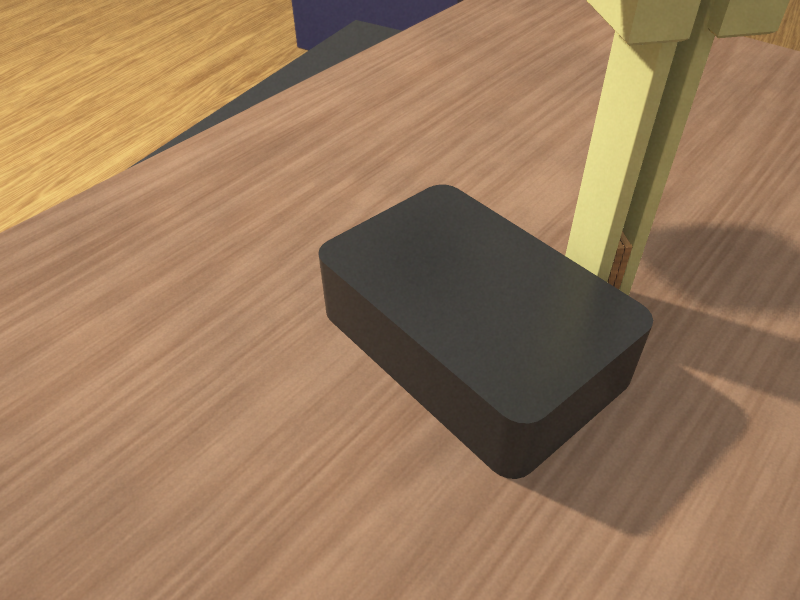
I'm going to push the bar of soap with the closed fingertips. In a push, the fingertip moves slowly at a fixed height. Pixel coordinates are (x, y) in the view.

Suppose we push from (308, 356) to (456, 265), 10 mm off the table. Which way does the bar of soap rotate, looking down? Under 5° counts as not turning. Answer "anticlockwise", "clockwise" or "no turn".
clockwise
